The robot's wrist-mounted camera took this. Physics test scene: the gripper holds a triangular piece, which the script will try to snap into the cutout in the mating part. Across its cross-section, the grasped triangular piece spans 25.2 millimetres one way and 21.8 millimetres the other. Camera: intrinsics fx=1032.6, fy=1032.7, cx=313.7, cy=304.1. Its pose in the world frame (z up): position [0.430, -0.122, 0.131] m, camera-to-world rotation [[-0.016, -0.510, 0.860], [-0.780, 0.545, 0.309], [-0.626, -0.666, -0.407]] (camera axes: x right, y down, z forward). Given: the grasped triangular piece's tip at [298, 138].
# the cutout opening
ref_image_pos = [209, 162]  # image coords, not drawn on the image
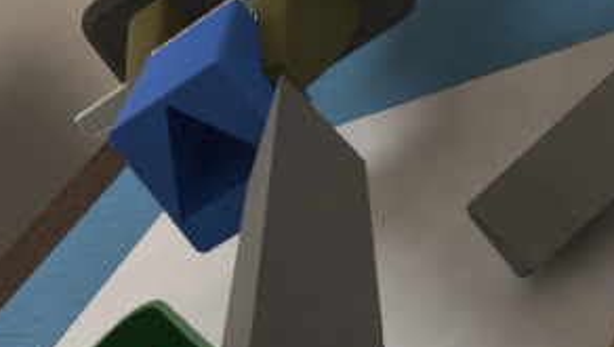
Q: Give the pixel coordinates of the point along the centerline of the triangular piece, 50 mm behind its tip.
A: [292, 244]
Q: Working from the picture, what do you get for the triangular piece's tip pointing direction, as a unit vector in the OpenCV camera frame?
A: [0.01, -0.49, 0.87]
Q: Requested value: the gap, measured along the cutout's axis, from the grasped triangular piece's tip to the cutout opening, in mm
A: 3.4 mm
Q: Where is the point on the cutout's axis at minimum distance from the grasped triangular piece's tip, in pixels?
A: [207, 168]
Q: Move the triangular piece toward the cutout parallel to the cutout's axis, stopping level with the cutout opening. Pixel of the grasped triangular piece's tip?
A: [298, 133]
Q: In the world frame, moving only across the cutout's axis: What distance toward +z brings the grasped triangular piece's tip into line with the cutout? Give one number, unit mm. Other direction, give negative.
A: 6.7
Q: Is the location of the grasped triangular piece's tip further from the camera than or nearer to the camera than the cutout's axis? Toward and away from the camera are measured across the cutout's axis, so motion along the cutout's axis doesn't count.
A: Nearer
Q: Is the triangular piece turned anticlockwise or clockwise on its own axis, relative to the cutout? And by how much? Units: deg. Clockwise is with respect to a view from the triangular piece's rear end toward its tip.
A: Clockwise, 20.9°
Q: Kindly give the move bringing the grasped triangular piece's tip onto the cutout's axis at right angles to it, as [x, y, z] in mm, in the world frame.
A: [0.2, 18.9, 6.7]
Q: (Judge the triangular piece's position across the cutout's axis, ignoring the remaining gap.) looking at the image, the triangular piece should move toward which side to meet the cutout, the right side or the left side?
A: the left side
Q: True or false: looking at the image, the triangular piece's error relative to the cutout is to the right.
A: True
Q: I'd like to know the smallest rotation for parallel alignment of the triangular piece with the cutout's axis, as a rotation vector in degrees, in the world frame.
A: [0, 0, 0]
